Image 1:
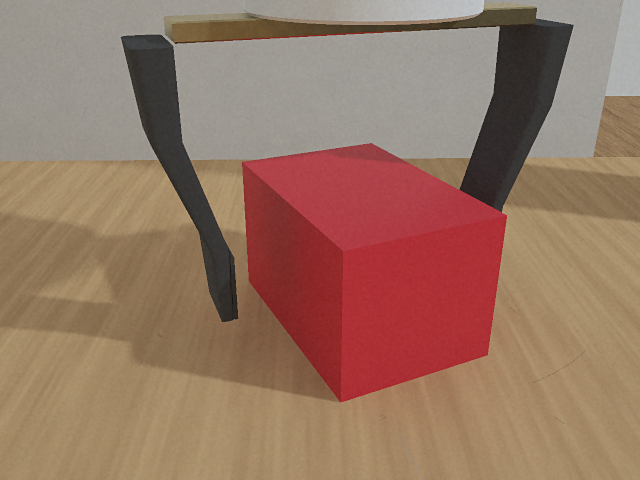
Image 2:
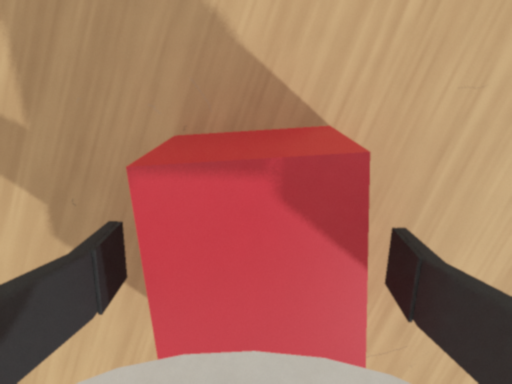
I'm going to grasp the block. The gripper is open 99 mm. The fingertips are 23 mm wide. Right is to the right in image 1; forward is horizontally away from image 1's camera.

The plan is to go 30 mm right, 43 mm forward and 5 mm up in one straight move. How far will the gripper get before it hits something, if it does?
About 22 mm
